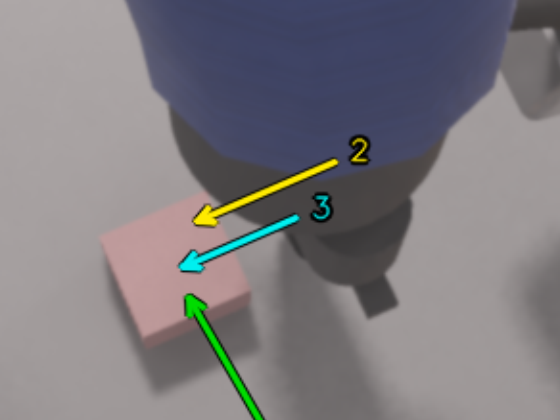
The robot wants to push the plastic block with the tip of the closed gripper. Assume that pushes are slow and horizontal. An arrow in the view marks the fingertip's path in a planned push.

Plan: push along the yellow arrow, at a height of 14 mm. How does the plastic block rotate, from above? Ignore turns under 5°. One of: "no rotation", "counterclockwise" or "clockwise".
counterclockwise
